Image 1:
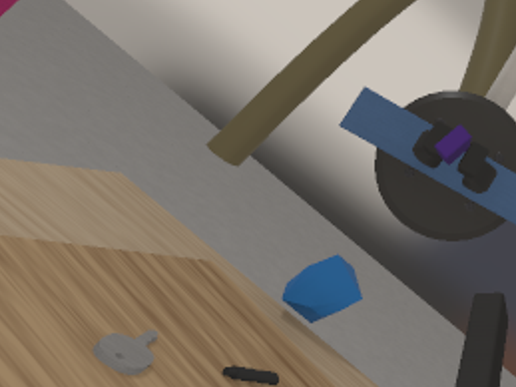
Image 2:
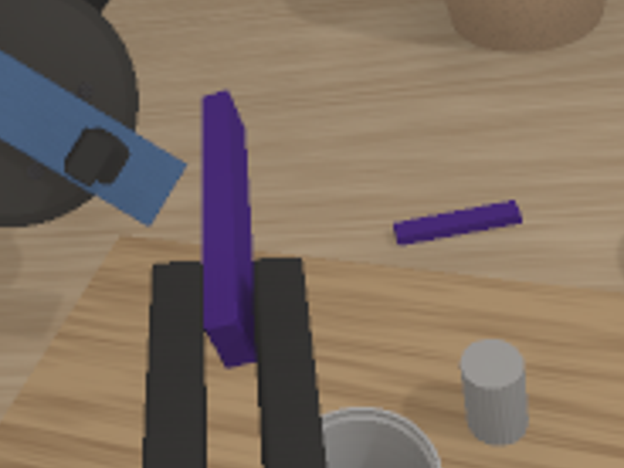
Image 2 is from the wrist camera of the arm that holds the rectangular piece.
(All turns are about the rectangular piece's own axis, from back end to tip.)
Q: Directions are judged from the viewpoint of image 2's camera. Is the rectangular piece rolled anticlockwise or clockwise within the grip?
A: anticlockwise
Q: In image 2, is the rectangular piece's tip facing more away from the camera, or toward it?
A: away
